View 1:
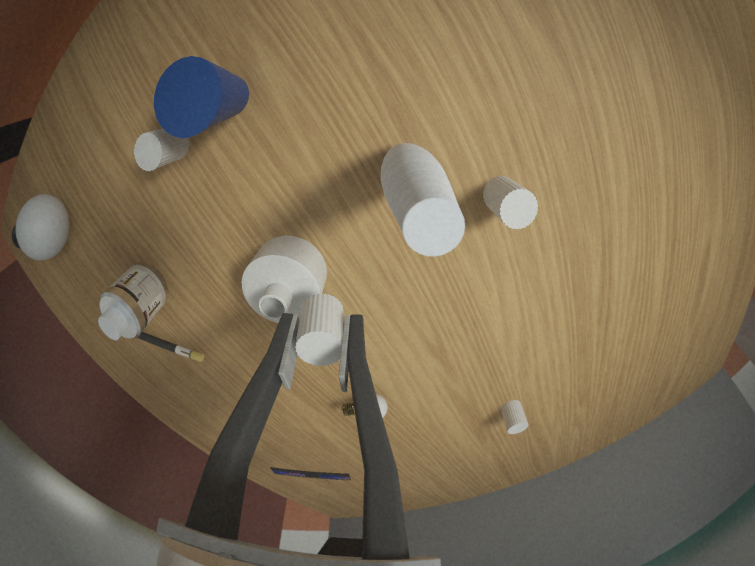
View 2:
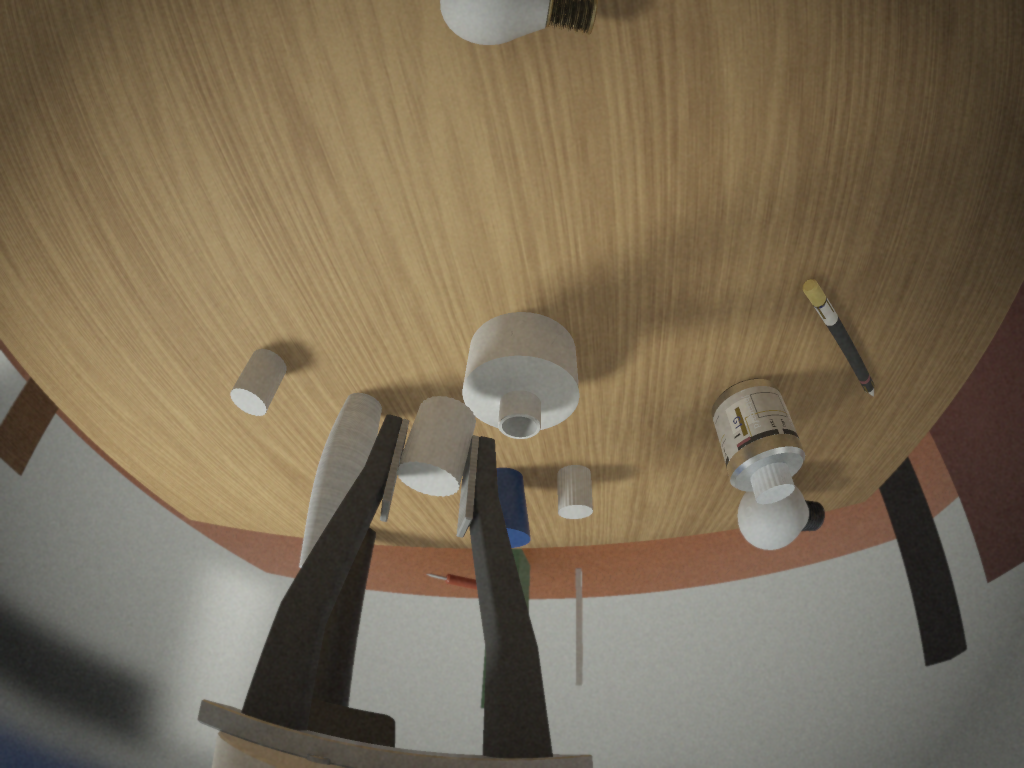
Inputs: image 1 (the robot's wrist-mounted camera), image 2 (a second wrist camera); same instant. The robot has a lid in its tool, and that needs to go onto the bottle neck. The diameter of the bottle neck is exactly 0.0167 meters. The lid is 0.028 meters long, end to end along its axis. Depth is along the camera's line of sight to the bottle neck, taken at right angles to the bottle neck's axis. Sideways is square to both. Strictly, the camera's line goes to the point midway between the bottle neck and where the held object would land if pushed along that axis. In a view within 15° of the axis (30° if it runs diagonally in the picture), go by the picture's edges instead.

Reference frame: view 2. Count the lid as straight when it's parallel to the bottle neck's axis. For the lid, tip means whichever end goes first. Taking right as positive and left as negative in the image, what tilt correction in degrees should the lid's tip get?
-6°
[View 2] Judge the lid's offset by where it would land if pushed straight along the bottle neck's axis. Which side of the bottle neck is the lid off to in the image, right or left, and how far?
Left, 27.7 mm
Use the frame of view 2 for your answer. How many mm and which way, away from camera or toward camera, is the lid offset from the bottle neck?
5.1 mm toward the camera.
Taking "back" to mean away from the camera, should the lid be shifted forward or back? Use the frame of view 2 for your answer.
back
